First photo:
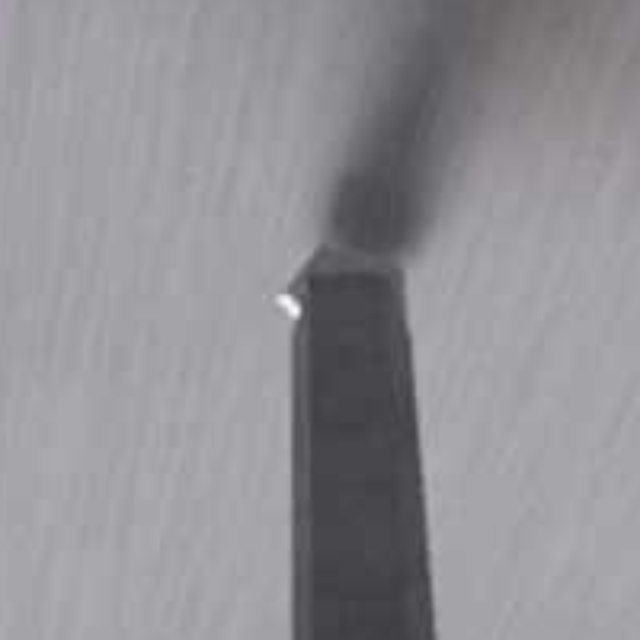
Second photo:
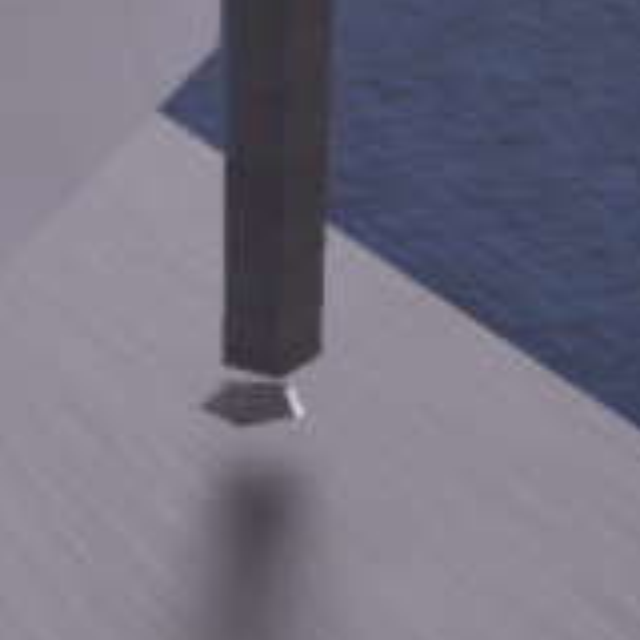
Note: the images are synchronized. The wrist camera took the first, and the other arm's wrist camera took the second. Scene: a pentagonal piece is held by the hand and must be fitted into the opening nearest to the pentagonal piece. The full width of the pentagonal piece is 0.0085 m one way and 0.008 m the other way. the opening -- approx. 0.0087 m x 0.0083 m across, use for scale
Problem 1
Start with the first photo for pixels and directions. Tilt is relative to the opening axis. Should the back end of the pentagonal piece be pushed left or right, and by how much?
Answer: Left, 7°
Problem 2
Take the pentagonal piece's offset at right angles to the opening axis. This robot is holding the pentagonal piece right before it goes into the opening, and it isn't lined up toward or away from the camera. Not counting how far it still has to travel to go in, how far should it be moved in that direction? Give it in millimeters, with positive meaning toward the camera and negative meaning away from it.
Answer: -3 mm
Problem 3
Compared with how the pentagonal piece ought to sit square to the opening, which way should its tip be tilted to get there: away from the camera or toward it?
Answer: Toward it
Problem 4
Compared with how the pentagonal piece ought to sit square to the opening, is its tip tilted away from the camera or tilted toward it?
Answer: Away from the camera
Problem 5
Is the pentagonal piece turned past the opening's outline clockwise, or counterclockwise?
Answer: counterclockwise
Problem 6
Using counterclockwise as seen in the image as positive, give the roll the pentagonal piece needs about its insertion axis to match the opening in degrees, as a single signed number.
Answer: -18
